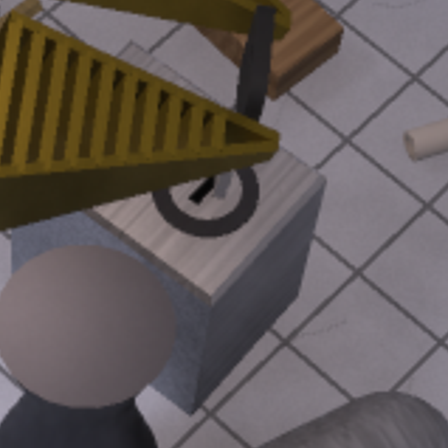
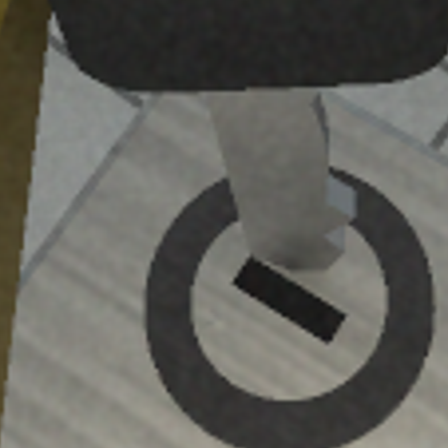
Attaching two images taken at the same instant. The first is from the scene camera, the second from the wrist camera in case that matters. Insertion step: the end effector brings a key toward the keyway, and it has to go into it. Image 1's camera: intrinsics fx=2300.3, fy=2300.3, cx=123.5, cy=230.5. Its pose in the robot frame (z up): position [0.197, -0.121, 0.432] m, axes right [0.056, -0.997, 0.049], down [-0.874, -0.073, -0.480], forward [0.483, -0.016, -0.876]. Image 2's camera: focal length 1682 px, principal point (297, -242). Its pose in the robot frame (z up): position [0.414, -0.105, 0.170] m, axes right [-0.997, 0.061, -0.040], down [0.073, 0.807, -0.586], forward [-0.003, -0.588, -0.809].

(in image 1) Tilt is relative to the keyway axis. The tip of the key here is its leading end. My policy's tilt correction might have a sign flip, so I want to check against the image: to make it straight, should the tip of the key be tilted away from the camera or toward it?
The tip should be tilted away from the camera.
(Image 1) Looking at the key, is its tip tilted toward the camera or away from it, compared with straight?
toward
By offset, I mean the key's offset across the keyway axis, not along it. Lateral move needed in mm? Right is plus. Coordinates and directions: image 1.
-2.6 mm
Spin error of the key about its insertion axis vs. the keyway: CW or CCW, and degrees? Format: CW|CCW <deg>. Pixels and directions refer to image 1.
CCW 32
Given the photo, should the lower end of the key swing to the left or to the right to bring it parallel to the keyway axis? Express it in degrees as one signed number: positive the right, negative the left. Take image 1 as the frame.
4
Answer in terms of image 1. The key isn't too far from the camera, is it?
No, it isn't.
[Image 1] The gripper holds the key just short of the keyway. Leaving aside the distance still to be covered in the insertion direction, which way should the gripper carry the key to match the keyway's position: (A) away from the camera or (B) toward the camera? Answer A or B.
A
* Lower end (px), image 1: (219, 193)
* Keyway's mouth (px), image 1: (205, 187)
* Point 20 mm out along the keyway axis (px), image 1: (214, 133)
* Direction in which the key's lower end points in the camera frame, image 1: [-0.12, 0.52, 0.85]
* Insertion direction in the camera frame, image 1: [-0.05, 0.48, 0.88]
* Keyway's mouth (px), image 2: (288, 299)
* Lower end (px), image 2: (309, 257)
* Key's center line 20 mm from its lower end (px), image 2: (281, 122)
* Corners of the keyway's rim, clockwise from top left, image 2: (250, 255), (347, 315), (328, 345), (231, 284)
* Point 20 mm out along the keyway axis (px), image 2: (274, 192)
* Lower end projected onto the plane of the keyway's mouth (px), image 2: (310, 263)
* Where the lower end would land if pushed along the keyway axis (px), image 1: (218, 196)
